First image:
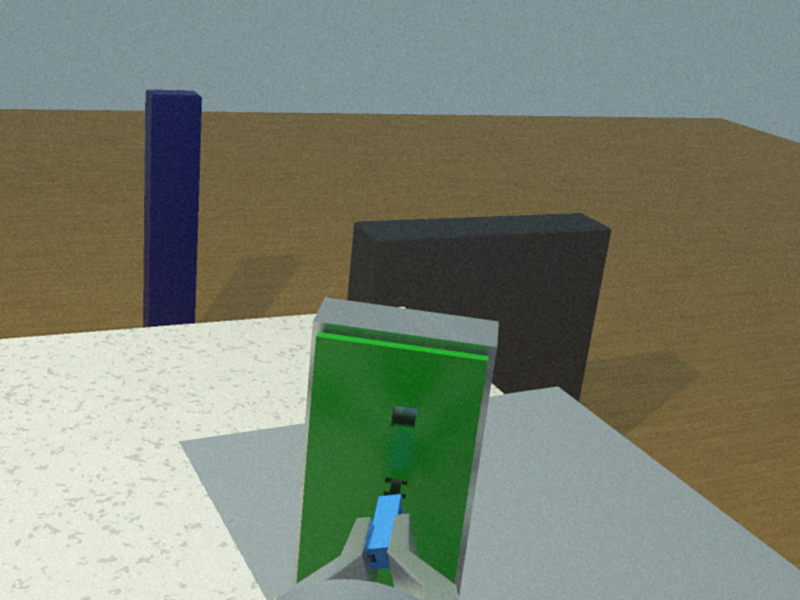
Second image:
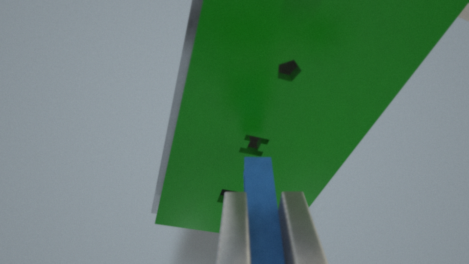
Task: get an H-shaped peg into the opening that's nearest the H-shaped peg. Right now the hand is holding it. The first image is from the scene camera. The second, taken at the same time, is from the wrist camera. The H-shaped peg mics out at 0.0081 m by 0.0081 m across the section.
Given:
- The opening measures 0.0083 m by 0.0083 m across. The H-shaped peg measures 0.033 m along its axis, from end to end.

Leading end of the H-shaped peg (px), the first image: x=391, y=505
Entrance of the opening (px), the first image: x=395, y=488
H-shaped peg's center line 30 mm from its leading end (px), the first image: x=382, y=552
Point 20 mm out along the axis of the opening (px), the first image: x=388, y=518
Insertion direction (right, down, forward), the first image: [0.11, -0.35, 0.93]
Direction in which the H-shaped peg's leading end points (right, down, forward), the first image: [0.10, -0.33, 0.94]
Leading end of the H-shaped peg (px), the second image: x=256, y=166
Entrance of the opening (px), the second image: x=253, y=146
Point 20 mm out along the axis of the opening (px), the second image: x=258, y=193
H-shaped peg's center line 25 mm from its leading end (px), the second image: x=262, y=241
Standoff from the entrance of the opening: 10.0 mm
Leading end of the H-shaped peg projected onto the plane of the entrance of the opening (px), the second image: x=254, y=144
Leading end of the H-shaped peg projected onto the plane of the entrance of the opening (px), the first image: x=395, y=490

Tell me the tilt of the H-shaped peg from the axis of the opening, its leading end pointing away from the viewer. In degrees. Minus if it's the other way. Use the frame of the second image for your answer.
-1

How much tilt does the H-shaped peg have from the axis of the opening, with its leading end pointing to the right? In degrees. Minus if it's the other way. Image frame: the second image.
1

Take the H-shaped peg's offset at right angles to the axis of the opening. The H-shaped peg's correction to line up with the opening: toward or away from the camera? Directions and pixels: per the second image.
Away

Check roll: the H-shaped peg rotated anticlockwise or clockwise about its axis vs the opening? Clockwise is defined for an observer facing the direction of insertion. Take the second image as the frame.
Anticlockwise

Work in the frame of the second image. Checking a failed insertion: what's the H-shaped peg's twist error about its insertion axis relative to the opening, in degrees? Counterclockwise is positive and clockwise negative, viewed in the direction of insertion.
16°
